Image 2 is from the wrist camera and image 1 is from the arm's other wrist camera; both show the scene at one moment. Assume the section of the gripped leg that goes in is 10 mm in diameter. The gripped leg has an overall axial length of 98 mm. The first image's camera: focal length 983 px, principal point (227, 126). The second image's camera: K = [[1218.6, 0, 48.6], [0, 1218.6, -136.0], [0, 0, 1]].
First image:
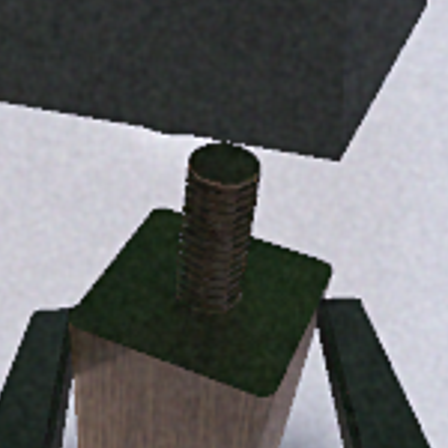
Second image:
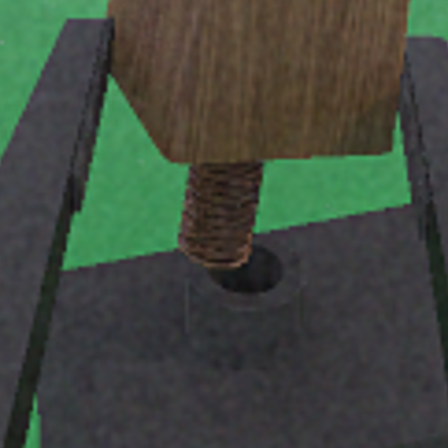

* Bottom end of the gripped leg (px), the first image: (225, 161)
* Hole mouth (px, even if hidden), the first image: (190, 108)
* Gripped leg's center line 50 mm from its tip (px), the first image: (190, 422)
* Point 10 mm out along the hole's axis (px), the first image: (192, 174)
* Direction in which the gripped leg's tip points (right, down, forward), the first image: [0.11, -0.84, -0.53]
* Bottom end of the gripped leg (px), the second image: (213, 248)
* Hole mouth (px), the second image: (244, 267)
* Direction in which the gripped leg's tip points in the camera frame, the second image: [-0.10, 0.95, 0.29]
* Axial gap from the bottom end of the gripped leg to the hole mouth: 5.9 mm
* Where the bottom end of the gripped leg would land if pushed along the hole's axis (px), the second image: (212, 284)
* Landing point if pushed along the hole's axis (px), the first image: (224, 121)
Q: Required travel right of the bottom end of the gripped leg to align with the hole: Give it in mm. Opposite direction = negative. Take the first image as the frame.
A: -4.3
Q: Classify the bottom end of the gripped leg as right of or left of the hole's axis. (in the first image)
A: Right
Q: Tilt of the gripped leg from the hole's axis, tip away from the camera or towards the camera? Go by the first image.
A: Towards
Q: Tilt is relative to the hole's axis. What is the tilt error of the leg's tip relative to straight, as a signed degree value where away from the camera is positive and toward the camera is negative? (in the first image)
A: -4.7°
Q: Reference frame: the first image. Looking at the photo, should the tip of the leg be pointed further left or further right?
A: It should be pointed further left.
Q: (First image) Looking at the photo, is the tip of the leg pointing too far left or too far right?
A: It's pointing too far right.
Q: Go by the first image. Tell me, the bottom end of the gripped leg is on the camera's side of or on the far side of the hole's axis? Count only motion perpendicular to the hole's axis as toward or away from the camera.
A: Camera's side
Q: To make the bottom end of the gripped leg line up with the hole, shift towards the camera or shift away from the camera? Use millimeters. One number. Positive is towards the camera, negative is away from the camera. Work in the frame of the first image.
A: -3.9
